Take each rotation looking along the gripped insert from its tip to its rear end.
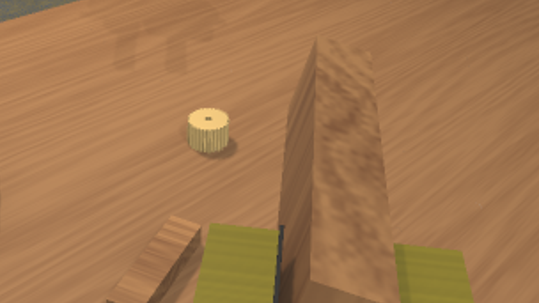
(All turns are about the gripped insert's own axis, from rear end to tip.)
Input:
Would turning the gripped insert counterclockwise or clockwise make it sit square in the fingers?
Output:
clockwise

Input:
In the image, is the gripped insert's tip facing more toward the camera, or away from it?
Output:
away

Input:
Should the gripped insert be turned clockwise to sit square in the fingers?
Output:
yes
